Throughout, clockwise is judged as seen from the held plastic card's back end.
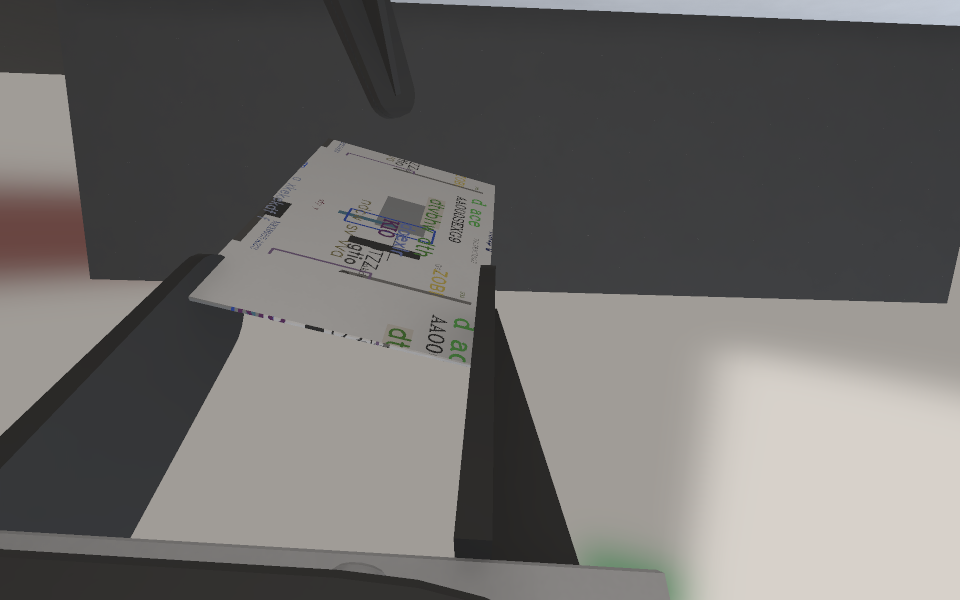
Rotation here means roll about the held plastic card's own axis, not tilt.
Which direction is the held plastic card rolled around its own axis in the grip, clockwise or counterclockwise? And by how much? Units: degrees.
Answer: Clockwise, 14.8 degrees
